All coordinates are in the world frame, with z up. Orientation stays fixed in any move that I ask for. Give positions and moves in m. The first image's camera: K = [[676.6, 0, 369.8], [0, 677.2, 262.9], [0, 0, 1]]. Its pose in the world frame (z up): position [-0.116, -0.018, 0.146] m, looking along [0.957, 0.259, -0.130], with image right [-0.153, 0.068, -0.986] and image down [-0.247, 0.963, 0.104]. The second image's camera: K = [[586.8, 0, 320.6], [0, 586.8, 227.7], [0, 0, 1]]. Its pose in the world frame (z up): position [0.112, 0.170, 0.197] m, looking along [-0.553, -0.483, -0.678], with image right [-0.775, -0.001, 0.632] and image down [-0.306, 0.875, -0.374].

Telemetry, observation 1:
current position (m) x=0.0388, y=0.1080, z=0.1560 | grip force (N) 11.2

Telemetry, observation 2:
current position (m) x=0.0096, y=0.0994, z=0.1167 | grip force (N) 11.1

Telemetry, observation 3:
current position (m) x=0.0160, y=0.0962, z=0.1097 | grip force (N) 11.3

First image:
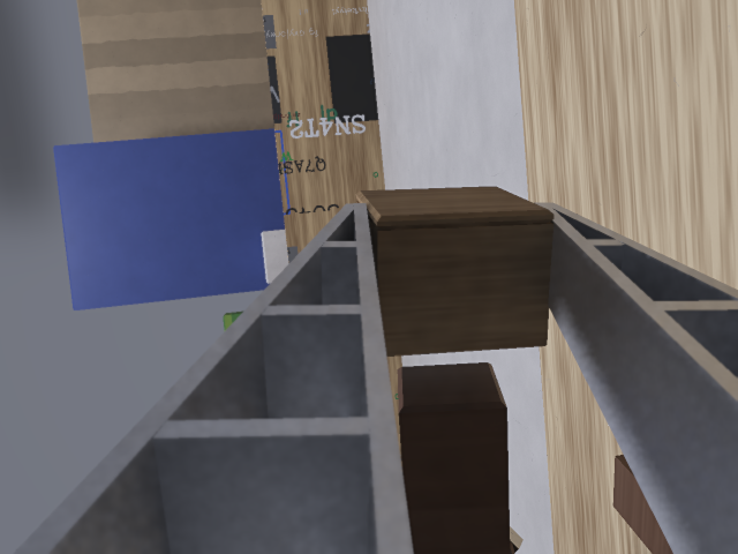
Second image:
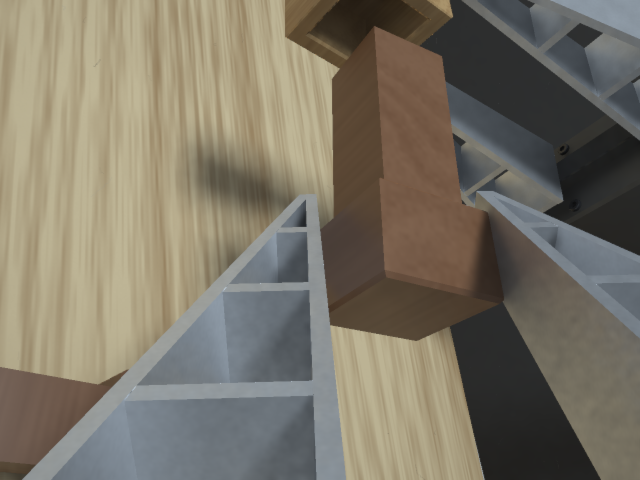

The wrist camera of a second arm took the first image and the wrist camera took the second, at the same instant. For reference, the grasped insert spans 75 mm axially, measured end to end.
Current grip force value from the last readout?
11.3 N

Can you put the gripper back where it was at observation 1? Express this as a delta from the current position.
x=0.0228, y=0.0118, z=0.0463

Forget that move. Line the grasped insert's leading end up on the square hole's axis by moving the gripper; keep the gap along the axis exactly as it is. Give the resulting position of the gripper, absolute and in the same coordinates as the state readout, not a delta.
x=0.0213, y=0.0962, z=0.1095
